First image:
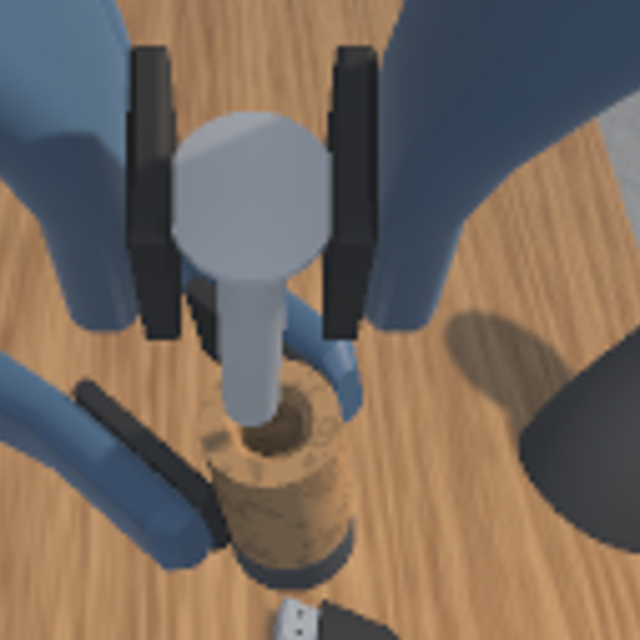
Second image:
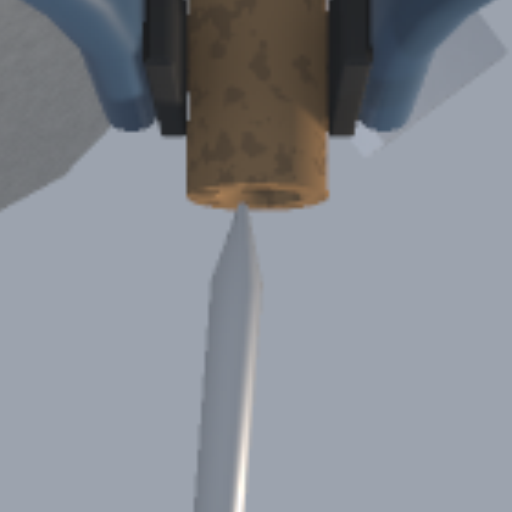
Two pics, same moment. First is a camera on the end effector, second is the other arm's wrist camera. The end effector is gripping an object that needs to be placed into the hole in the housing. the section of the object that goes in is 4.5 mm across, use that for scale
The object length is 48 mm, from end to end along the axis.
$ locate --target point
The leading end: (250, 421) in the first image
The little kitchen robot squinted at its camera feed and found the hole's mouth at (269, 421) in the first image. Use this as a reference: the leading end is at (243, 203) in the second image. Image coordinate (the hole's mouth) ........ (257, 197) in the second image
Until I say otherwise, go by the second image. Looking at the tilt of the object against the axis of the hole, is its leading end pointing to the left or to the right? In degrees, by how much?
Right, 5°
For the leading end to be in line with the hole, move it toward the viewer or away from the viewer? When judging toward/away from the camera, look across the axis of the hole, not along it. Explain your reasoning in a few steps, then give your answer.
The second image: leading end at (243, 203), hole at (257, 197)
The first image: leading end at (250, 421), hole at (269, 421)
Let g be the gap along the axis, d the offset away from the second image's camera, and s the offset to the right in the second image
s ≈ -1.2 mm
In the second image it looks 0.5 mm out along the axis: 0.98 g + 0.2 d = 0.5
In the first image it looks 0.4 mm out along the axis: 0.48 g - 0.73 d + 0.49 s = 0.4
Solving: g = 0.7 mm, d = -0.9 mm
So: Away
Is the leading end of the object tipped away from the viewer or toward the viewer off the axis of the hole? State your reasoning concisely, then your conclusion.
If it were straight, the object would be seen about 79° from end-on
It's seen about 93° from end-on
Its back end leans 93 - 79 = 14° away from the viewer, so its leading end points toward the viewer
So: Toward
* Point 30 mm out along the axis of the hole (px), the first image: (225, 214)
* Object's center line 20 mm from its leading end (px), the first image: (251, 349)
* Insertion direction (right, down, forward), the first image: [0.13, 0.37, 0.92]
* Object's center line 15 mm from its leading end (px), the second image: (229, 375)
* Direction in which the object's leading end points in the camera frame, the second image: [0.08, -0.98, -0.16]
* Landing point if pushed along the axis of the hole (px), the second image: (243, 195)
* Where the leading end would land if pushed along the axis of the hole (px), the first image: (251, 425)
